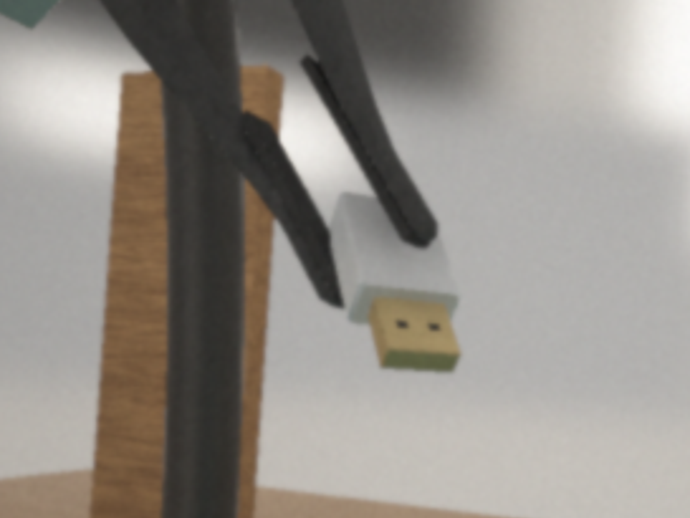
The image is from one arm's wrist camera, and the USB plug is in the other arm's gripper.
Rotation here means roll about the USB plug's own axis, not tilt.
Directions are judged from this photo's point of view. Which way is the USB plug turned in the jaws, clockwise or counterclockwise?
Counterclockwise
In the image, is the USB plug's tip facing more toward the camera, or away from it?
Toward
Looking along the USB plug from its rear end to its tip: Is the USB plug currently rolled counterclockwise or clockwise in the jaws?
Clockwise
